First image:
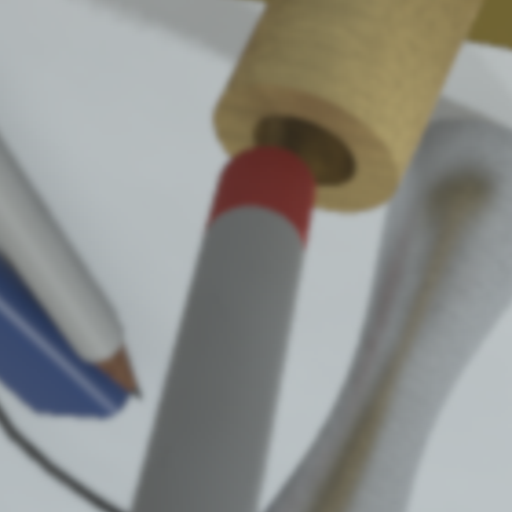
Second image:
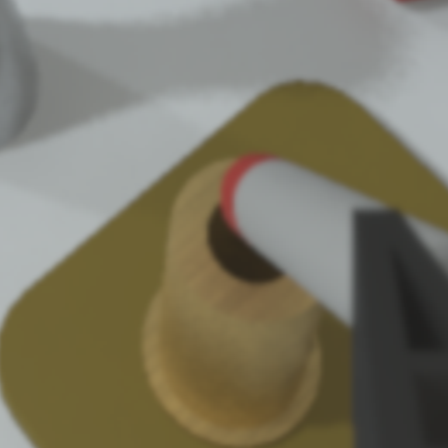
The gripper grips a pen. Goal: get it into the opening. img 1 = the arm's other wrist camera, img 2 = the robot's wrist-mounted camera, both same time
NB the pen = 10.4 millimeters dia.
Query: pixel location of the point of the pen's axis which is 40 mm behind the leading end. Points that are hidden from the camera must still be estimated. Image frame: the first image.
x=214, y=421
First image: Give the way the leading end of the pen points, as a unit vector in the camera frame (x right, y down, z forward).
[0.19, -0.68, 0.71]
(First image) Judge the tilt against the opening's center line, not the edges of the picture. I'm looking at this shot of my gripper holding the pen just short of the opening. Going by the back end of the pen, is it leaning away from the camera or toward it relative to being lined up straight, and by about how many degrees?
Toward the camera, 30°
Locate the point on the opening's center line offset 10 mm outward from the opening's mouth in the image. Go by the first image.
x=266, y=231
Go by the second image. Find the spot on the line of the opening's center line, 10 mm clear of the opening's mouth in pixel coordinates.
x=259, y=199
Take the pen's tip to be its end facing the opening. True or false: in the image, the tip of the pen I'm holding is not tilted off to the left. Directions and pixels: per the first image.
False
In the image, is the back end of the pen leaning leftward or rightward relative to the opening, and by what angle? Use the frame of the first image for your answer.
Rightward, 7°
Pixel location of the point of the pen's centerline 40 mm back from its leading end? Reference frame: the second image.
x=324, y=236
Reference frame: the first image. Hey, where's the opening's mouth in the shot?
x=304, y=151
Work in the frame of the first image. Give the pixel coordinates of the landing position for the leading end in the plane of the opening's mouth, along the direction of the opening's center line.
x=280, y=157
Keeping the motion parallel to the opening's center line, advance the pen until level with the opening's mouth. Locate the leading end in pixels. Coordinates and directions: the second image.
x=257, y=210
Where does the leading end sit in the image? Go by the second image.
x=260, y=196
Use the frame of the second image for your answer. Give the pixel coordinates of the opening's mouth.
x=252, y=237
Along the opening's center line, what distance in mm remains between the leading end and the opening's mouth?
4 mm
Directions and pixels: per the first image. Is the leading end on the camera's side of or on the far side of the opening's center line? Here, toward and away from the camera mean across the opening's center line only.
Far side
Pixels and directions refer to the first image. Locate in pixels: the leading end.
x=267, y=185
